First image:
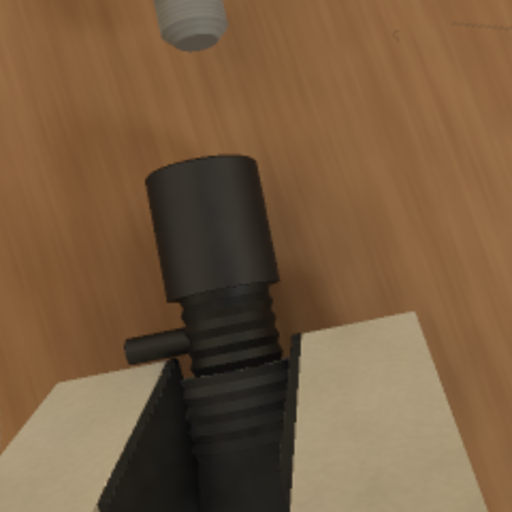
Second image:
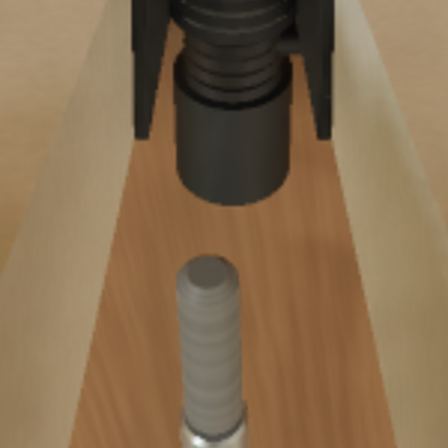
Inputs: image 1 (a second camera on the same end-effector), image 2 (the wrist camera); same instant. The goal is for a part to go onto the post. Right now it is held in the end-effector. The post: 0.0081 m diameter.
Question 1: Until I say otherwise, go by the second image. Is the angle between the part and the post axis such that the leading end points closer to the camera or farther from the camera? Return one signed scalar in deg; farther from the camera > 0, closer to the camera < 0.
+0.1
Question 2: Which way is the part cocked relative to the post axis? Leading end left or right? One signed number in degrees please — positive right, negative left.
-1.2
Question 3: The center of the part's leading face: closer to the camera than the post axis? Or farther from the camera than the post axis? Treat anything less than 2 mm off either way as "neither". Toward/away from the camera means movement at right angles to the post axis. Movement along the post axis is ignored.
farther
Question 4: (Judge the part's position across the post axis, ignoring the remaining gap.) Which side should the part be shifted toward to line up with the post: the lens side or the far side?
the lens side
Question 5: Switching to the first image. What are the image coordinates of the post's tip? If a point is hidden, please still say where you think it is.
(197, 43)
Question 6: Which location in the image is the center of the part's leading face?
(201, 170)
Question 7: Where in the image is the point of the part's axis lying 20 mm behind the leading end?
(231, 330)
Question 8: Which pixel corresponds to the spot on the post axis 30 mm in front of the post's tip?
(250, 289)
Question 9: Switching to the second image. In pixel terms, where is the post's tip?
(207, 272)
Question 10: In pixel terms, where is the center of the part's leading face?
(232, 164)
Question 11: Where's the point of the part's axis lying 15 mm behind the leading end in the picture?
(232, 70)
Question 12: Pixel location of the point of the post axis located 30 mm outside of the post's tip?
(198, 91)
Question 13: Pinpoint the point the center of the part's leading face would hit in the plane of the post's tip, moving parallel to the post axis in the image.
(235, 242)
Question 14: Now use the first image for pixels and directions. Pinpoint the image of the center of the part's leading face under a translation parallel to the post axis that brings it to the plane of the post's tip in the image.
(178, 62)
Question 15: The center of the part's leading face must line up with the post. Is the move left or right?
right
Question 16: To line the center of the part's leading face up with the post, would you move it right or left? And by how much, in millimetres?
3 mm right
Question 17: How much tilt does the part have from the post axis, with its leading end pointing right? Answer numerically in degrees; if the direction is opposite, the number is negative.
+1.2
